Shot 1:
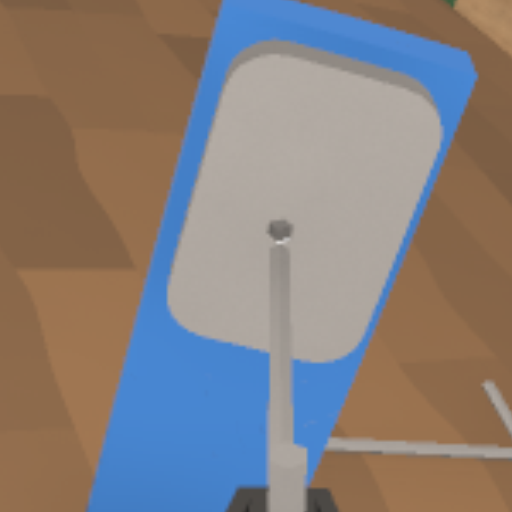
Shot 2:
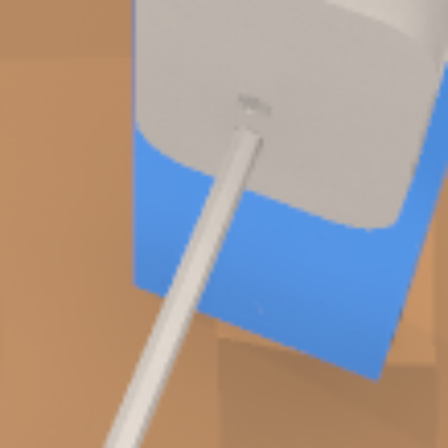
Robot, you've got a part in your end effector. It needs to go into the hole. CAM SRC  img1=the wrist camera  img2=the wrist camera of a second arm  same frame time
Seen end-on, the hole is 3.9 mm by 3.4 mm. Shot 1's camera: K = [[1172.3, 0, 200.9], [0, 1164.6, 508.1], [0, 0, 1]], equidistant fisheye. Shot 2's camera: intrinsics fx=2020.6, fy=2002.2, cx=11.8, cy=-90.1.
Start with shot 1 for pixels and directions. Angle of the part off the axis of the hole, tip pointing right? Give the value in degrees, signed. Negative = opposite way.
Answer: -0.5
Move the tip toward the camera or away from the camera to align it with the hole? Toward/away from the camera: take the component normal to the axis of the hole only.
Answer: toward
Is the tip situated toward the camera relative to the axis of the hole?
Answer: no
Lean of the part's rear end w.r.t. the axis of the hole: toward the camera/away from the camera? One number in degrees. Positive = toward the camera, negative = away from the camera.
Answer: -0.3
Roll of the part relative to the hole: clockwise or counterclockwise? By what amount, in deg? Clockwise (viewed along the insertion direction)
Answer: Unclear from this view: probably between 19.0 deg clockwise and 23.0 deg counterclockwise. I'd look again from closer, or from another side.
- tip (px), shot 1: (279, 252)
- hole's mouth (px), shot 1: (280, 231)
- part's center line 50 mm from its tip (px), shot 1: (280, 470)
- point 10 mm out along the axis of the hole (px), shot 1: (280, 264)
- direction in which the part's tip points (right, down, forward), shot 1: [0.05, -0.68, 0.73]
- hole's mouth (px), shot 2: (254, 106)
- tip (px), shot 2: (250, 134)
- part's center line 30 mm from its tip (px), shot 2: (150, 377)
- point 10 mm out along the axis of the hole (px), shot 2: (221, 182)
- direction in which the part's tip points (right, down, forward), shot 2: [0.40, -0.79, 0.47]
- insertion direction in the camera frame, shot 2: [0.41, -0.78, 0.47]
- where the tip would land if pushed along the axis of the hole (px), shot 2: (257, 117)
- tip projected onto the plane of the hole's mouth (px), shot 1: (279, 244)
